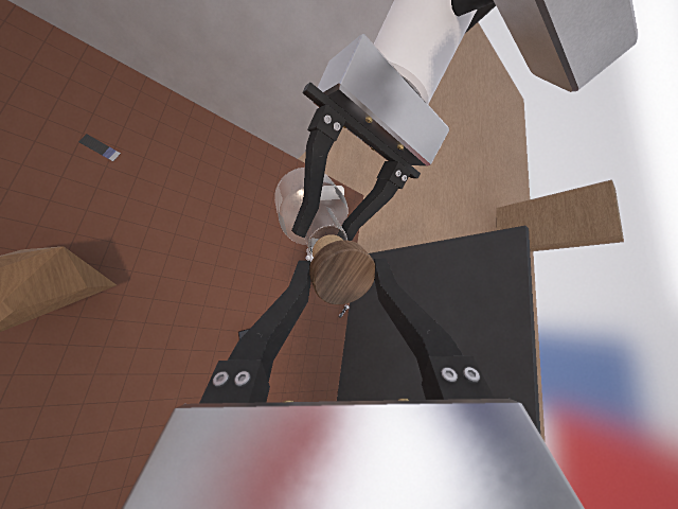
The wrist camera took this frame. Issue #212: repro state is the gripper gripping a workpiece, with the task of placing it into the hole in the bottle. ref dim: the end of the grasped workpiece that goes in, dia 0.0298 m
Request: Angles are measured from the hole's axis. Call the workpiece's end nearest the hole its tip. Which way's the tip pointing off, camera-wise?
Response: Away from the camera.

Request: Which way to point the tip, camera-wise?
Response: Toward the camera.

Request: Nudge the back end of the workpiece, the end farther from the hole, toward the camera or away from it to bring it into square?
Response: Away from it

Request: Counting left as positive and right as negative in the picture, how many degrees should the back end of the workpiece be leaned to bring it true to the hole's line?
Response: 3°

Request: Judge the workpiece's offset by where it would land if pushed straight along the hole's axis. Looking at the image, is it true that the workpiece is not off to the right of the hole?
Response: Yes

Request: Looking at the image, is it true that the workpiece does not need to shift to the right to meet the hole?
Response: No
